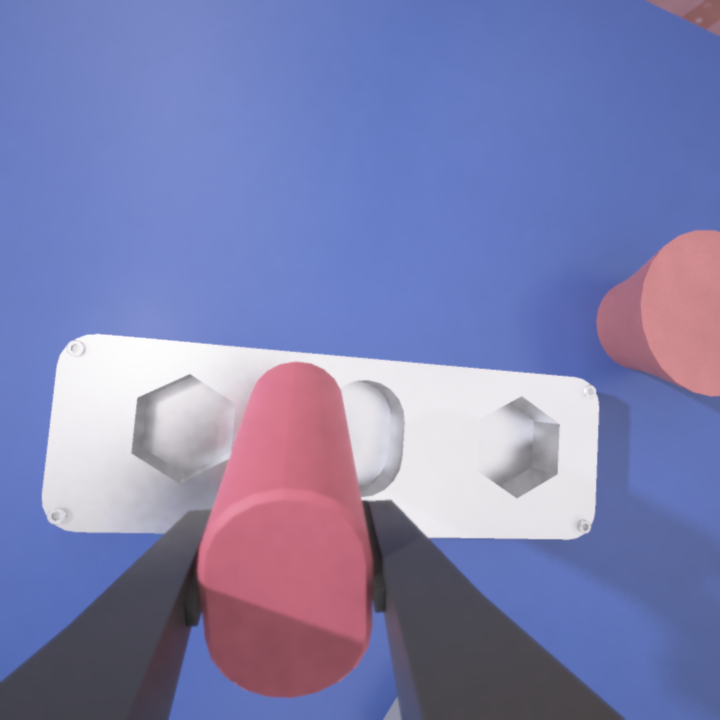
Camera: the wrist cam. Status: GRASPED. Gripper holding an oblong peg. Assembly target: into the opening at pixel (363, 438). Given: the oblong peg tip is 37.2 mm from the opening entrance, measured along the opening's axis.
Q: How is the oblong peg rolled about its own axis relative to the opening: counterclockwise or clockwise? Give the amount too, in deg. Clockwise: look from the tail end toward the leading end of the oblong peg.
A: 8° counterclockwise
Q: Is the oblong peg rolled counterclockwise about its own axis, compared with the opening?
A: Yes
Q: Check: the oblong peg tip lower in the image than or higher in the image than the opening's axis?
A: Higher
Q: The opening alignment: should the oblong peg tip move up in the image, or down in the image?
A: Down
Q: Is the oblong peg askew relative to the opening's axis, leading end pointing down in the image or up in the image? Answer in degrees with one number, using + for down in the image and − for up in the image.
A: -19
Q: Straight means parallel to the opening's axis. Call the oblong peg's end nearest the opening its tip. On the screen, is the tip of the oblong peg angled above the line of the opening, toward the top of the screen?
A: Yes
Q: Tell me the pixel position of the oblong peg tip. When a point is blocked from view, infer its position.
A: (297, 424)
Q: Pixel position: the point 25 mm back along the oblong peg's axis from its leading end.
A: (295, 462)
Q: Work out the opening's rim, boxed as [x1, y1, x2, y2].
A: [321, 380, 404, 496]
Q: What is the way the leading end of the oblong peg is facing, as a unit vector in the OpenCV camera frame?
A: [-0.09, -0.26, 0.96]
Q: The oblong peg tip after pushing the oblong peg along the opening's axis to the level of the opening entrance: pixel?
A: (287, 418)
